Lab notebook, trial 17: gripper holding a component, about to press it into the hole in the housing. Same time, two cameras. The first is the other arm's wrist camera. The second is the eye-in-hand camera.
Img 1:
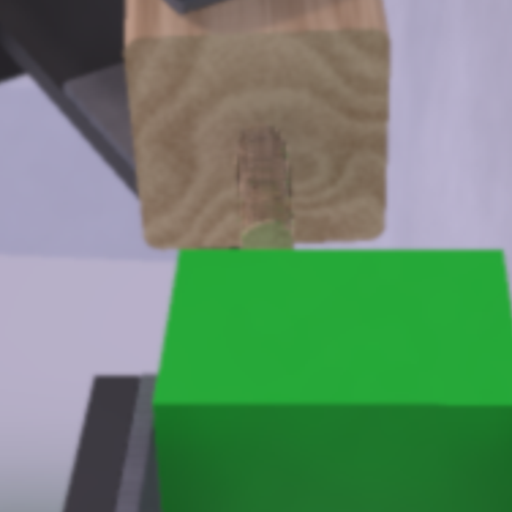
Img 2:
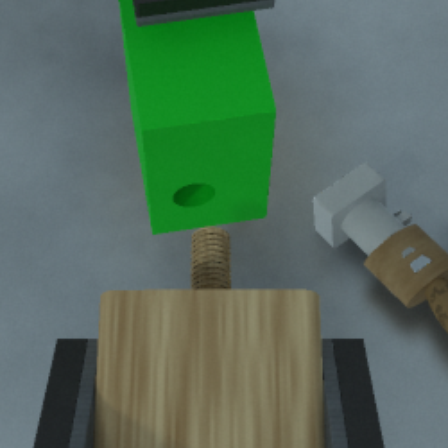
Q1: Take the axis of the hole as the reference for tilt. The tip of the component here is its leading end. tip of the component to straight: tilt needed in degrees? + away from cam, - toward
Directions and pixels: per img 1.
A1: -10°
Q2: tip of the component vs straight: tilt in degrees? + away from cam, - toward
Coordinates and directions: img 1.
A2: +10°
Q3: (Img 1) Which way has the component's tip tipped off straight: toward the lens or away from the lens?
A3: Away from the lens, by 10°.
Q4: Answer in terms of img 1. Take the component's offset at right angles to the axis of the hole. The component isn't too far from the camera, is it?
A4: Yes, it is.
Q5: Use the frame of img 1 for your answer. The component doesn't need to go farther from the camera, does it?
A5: No, it doesn't.
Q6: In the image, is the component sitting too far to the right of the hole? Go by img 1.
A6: No
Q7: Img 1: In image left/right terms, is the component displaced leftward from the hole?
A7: Yes
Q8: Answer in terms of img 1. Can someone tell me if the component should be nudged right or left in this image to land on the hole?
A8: It should be nudged right.
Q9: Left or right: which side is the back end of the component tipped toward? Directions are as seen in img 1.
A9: Left
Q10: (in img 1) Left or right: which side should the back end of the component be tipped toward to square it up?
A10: Right
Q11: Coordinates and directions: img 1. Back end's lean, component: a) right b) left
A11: b
